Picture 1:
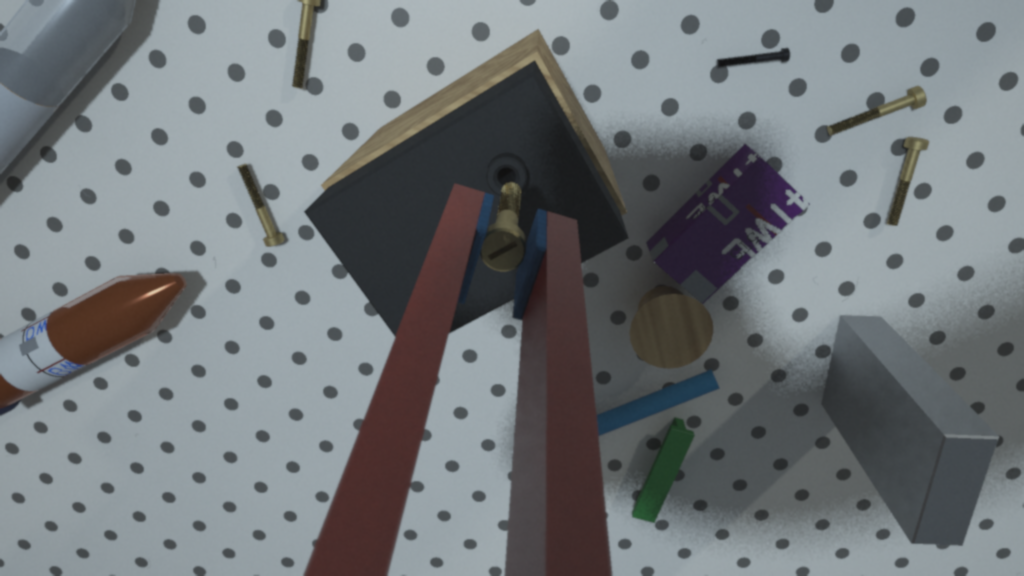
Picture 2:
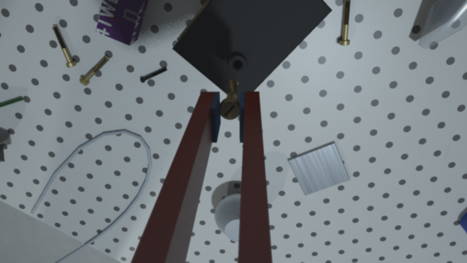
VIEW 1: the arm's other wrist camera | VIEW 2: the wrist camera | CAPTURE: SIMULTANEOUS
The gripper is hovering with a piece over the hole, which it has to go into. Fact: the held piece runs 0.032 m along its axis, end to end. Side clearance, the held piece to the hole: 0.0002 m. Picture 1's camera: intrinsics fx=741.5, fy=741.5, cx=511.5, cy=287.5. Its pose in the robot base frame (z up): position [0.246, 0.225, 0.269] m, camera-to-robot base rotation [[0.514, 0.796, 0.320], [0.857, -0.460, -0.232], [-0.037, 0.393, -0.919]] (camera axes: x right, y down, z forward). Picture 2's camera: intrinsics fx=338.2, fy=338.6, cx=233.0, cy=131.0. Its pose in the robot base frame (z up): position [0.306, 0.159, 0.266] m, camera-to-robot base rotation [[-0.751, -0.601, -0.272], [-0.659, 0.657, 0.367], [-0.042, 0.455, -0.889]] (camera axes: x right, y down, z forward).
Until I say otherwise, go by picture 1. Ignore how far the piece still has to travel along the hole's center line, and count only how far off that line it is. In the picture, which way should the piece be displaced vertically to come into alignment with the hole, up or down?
Down
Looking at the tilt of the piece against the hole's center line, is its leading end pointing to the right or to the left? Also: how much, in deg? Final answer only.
0°
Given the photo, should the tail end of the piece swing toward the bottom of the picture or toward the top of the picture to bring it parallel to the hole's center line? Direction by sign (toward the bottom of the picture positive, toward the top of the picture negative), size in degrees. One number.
-2
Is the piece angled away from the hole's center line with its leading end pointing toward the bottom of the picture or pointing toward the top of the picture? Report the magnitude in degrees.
2° up
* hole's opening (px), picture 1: (506, 177)
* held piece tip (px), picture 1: (511, 191)
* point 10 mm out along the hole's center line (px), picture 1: (504, 189)
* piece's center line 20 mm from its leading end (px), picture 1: (506, 225)
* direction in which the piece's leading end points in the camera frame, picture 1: [0.05, -0.42, 0.91]
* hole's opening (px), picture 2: (237, 65)
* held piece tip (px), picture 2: (233, 83)
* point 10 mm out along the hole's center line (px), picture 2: (236, 71)
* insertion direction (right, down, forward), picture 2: [0.04, -0.46, 0.89]
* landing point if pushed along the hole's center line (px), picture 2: (235, 70)
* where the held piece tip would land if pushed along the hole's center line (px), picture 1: (514, 168)
